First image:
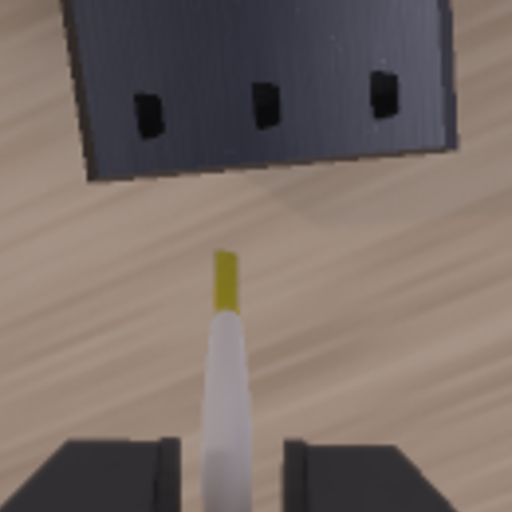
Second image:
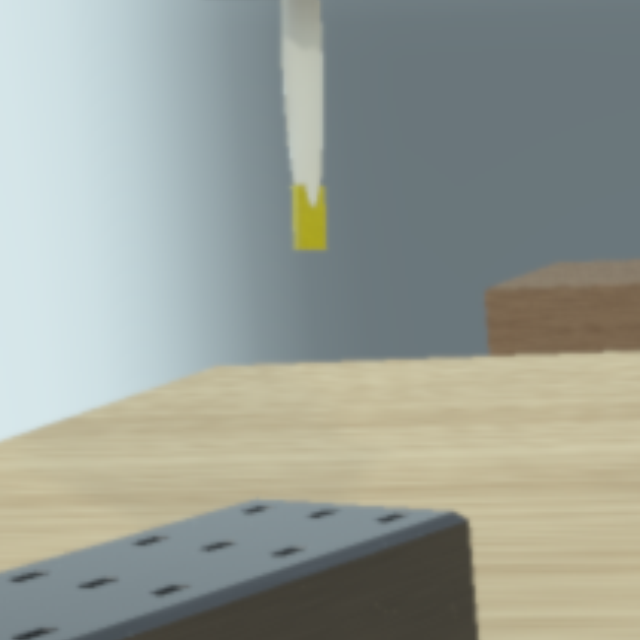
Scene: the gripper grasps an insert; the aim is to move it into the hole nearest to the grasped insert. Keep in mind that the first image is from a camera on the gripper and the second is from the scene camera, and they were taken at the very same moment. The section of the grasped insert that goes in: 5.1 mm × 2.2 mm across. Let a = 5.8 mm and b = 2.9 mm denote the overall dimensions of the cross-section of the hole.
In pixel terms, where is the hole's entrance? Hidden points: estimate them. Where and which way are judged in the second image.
(322, 513)

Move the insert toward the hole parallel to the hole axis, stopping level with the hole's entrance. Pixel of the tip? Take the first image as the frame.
(230, 93)

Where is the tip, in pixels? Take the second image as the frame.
(309, 249)

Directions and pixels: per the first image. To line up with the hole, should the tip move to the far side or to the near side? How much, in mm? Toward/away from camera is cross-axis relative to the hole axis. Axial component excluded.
Far side, 1.6 mm

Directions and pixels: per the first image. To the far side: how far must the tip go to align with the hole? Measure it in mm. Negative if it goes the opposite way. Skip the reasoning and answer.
1.6

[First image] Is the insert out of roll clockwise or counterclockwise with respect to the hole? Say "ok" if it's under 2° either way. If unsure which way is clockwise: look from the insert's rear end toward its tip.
Clockwise

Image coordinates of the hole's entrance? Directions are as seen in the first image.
(266, 106)

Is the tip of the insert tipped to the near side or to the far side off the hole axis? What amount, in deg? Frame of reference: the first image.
Near side, 5°

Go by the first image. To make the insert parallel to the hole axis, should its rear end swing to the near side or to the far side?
Near side

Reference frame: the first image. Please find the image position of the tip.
(225, 271)

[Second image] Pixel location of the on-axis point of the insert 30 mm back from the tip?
(301, 42)

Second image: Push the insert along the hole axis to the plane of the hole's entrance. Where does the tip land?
(334, 517)

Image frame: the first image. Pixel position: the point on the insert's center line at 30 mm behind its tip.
(227, 476)

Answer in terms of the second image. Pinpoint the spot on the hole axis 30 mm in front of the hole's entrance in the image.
(304, 317)

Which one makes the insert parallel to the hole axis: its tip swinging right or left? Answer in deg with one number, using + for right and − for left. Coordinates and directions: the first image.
1

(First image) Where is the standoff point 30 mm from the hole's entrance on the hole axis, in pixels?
(267, 234)
